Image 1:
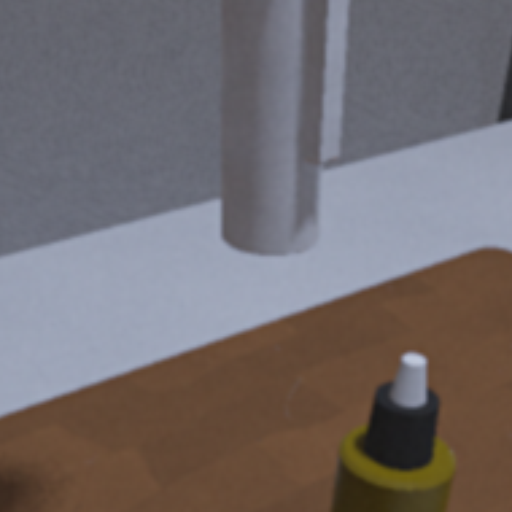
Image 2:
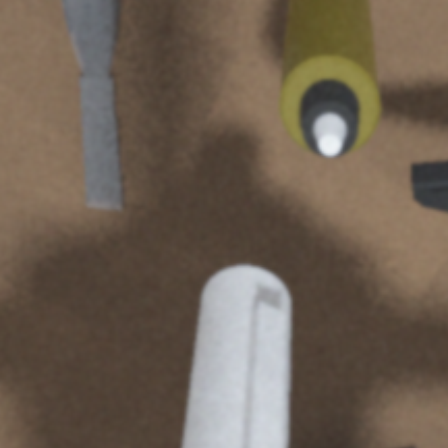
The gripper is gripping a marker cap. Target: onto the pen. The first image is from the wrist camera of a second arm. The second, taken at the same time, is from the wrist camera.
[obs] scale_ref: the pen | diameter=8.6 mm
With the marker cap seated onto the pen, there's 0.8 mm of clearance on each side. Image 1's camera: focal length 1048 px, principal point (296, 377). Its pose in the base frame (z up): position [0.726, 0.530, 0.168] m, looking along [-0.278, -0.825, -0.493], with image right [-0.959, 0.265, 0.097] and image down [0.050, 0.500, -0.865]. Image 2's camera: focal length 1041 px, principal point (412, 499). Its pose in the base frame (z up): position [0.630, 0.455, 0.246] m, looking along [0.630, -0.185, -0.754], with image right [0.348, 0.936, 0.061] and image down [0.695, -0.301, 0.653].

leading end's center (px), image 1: (269, 237)
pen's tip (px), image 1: (414, 359)
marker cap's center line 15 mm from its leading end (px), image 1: (273, 115)
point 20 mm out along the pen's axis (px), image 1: (443, 194)
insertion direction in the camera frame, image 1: [-0.10, 0.86, 0.49]
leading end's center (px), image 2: (246, 303)
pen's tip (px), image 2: (330, 145)
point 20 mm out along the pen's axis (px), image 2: (330, 212)
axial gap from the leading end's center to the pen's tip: 7.7 mm
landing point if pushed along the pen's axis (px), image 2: (249, 275)
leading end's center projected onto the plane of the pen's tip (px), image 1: (264, 294)

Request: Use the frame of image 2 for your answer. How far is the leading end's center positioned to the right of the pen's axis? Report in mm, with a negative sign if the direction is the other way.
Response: -9.7

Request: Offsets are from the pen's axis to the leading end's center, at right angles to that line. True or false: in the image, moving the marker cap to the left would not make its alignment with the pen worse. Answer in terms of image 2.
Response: False

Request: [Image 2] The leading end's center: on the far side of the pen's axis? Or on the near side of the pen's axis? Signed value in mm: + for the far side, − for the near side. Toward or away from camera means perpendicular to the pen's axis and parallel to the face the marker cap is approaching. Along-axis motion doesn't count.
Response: +20.3

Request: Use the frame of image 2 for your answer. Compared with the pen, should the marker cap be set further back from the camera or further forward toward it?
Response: Further forward

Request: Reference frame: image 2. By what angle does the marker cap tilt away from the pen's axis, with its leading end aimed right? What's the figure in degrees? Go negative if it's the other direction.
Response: -1

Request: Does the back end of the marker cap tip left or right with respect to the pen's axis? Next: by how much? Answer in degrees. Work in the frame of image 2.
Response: 1° right

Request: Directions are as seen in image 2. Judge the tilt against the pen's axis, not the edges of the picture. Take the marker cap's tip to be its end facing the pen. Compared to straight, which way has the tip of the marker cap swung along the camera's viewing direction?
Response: Toward the camera

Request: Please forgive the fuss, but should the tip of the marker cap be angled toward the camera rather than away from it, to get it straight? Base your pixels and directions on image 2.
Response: No
